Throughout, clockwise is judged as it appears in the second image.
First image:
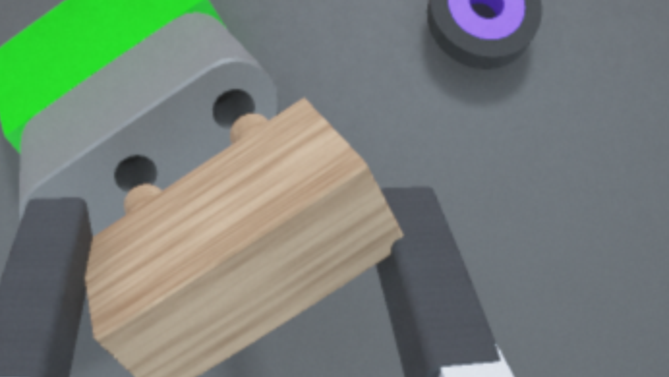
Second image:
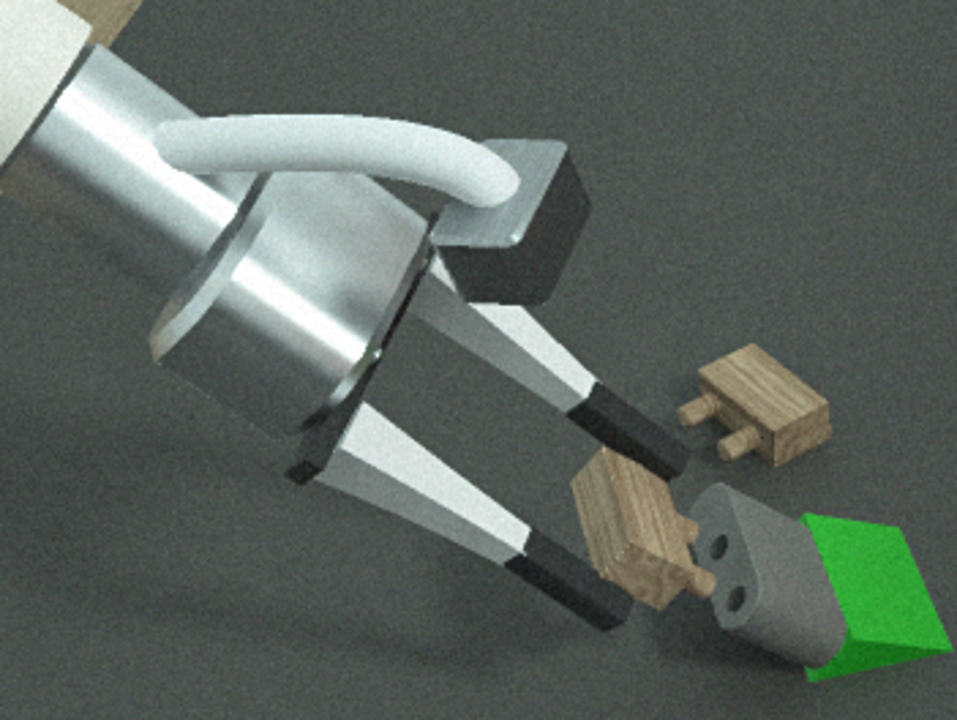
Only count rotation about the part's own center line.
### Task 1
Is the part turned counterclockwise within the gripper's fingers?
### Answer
Yes
